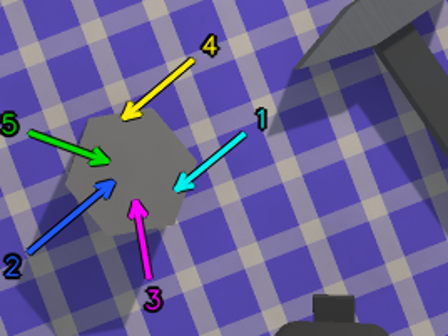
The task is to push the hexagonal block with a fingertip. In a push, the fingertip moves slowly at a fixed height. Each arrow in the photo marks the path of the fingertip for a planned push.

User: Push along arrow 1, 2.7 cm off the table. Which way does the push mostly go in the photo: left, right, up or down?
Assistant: left

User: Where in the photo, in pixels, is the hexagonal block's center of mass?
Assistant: (130, 170)

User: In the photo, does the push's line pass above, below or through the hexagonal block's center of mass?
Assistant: Below it

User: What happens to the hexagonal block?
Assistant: It slides, and turns clockwise by about 25° (seen from above).
